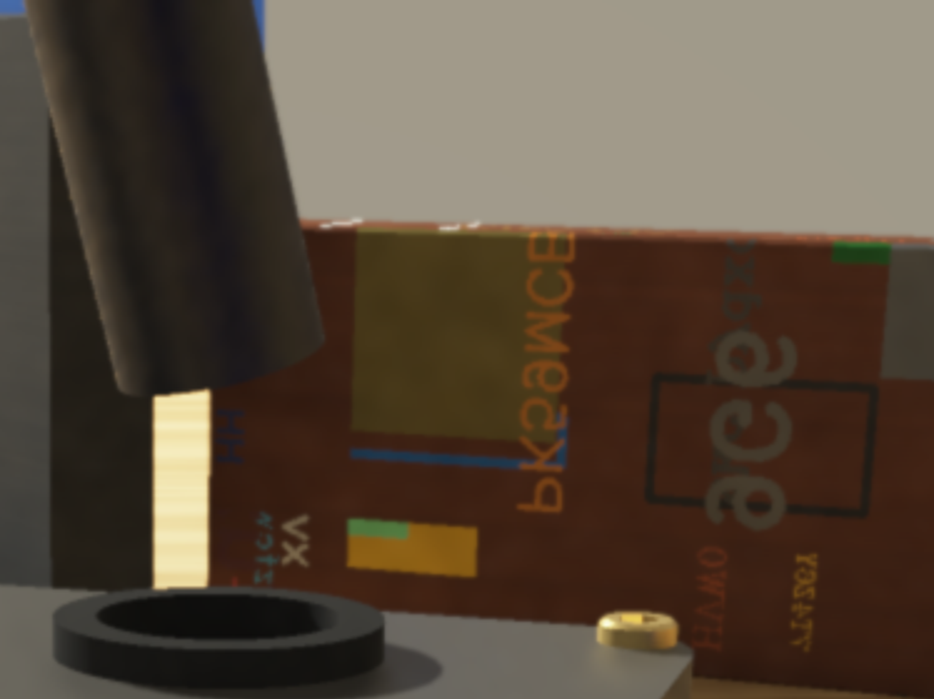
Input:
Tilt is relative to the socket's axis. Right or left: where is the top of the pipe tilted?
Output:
left
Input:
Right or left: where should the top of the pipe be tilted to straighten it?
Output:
right
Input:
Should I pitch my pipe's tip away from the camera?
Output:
No.
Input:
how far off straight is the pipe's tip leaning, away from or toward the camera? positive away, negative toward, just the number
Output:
+8°
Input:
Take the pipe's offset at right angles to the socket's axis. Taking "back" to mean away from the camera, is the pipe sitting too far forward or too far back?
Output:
too far forward
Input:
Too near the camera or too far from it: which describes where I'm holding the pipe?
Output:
Too near the camera.
